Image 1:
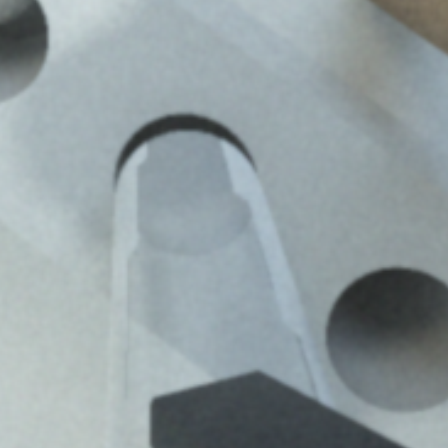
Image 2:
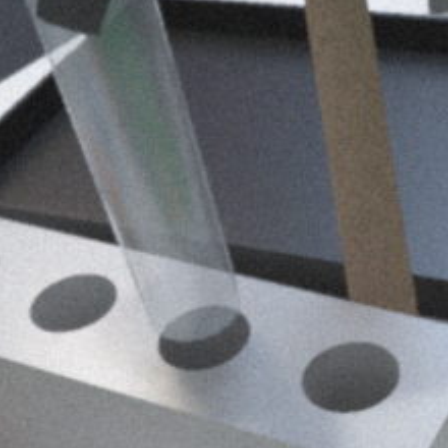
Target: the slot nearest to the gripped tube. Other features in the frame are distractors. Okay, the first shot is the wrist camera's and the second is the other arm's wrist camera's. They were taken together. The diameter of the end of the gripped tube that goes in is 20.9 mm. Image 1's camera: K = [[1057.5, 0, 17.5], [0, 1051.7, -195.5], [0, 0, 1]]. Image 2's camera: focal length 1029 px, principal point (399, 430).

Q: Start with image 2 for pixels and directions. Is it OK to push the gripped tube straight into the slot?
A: Yes. It's lined up and straight, so push it straight in.

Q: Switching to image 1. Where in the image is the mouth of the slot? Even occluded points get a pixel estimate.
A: (185, 184)

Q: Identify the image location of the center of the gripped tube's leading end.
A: (188, 201)

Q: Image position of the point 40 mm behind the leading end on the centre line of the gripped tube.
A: (209, 343)

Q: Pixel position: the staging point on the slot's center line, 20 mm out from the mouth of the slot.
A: (192, 239)

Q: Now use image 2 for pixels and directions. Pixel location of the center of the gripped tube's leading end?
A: (196, 311)

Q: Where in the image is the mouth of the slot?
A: (204, 337)

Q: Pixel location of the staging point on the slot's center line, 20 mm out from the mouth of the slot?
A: (181, 268)

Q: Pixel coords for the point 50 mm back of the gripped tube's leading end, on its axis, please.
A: (129, 111)

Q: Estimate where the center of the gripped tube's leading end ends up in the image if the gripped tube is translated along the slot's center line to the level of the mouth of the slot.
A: (204, 336)

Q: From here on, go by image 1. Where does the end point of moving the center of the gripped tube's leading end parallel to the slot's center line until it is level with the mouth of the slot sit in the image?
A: (186, 182)

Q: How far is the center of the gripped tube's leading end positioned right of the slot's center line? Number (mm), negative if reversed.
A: 0.1
